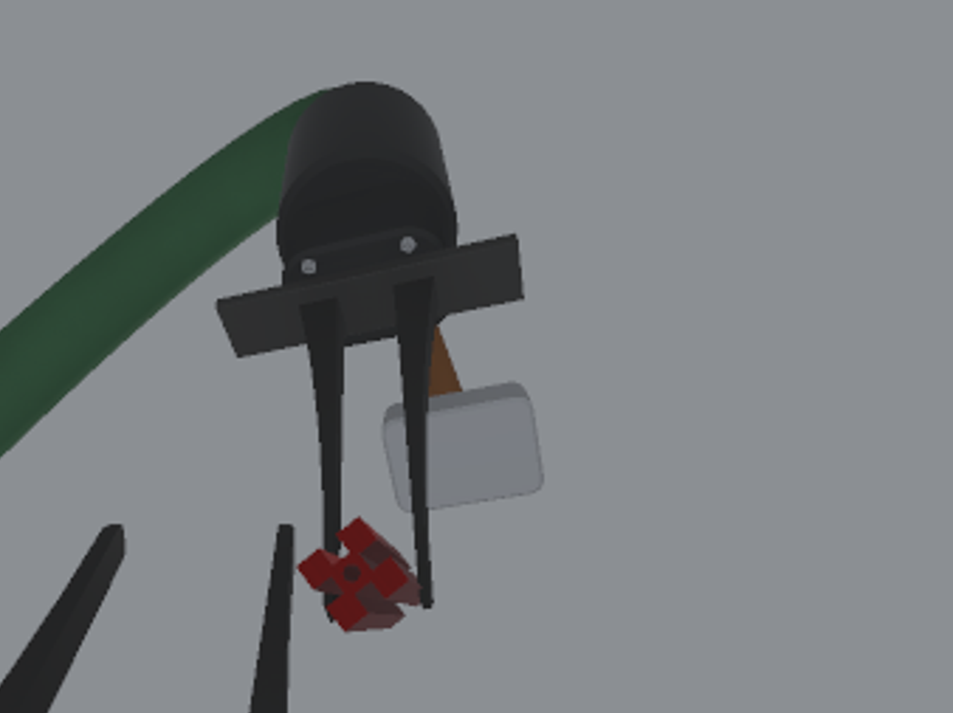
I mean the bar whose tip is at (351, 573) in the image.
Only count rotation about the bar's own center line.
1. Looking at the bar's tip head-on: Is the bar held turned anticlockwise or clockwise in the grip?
Anticlockwise

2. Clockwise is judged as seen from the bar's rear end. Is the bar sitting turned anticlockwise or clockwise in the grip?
Clockwise

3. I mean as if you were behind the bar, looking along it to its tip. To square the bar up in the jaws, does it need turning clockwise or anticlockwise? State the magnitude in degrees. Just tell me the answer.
Anticlockwise, 30°

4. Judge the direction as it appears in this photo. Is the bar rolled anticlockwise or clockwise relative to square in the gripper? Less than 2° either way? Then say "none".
Anticlockwise
